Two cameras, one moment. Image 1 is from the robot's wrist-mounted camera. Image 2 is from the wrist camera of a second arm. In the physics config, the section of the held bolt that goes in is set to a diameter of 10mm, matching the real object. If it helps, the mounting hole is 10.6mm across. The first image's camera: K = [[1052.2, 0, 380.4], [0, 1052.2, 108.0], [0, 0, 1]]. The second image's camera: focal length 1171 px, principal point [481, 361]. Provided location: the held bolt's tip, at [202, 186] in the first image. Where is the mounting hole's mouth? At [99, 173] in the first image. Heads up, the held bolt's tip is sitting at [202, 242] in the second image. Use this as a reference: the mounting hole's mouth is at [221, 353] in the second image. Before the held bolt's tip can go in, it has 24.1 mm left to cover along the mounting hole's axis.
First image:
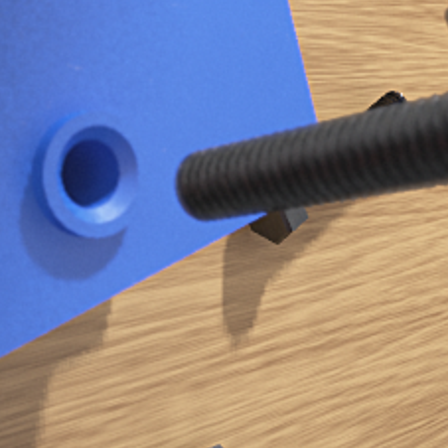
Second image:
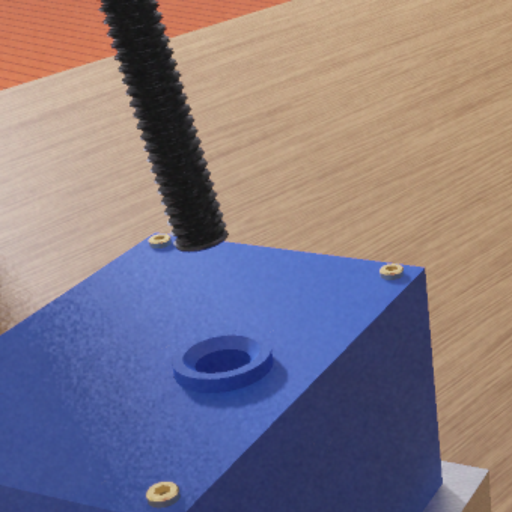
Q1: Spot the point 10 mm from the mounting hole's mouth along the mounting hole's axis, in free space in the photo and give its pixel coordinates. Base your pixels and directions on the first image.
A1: [141, 173]
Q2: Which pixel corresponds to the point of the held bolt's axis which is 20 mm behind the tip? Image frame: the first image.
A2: [304, 166]
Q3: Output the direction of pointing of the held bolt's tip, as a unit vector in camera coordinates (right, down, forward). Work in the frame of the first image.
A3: [-0.73, 0.17, 0.66]
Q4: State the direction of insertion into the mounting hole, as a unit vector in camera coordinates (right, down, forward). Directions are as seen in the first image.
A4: [-0.77, 0.05, 0.63]
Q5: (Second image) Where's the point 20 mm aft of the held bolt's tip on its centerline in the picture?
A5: [169, 135]
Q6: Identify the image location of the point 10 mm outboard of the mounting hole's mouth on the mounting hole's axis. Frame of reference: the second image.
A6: [212, 307]
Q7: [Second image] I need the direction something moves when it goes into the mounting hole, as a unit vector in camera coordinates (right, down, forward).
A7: [0.05, 0.86, 0.50]
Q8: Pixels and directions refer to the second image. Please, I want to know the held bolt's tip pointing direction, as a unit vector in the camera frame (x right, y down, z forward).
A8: [0.18, 0.87, 0.46]
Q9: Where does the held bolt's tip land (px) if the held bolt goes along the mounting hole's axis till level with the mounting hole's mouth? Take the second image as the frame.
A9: [224, 358]
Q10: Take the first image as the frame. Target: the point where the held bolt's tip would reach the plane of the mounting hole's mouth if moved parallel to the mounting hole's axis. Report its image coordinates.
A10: [94, 186]
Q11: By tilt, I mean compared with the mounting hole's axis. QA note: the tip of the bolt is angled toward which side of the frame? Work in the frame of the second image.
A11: Right
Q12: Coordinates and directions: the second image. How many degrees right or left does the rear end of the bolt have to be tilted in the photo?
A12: 6° right.
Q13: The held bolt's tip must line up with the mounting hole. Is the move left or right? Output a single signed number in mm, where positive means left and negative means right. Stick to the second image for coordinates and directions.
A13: 0.4
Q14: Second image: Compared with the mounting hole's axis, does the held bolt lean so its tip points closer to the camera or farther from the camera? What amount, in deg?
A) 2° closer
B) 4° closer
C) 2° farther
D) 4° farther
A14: B
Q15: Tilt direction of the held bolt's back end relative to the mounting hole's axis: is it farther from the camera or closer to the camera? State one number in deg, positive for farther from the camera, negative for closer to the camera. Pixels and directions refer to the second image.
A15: 4
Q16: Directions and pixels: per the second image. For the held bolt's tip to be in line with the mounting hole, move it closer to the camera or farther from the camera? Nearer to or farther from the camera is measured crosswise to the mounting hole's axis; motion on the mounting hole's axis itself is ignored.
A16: farther
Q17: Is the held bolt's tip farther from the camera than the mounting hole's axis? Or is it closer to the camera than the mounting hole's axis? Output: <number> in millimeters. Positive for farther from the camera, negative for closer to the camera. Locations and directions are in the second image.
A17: -2.0
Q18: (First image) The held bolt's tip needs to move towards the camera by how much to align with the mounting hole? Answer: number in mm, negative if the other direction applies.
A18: -0.8
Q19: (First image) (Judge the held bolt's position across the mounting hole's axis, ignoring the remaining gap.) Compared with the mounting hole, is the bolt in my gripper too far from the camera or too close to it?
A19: It's too close to the camera.
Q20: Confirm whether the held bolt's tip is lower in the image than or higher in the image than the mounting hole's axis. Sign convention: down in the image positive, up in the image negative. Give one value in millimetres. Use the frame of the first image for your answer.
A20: 1.9
